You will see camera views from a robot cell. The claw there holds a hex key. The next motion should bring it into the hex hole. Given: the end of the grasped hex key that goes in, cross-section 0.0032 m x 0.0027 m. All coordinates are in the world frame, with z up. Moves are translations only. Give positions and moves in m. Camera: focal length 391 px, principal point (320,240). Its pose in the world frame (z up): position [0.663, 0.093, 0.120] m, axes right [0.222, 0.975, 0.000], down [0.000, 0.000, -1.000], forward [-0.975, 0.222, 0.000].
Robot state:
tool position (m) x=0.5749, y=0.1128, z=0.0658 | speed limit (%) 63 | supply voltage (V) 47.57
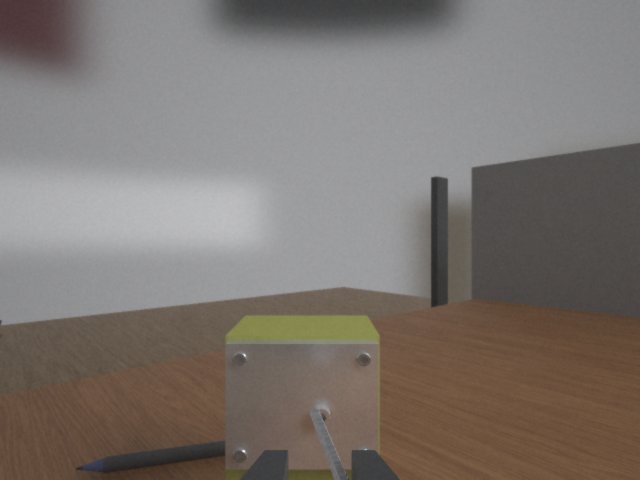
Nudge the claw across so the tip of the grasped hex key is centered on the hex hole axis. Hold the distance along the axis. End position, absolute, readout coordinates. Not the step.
x=0.5754, y=0.1148, z=0.0542
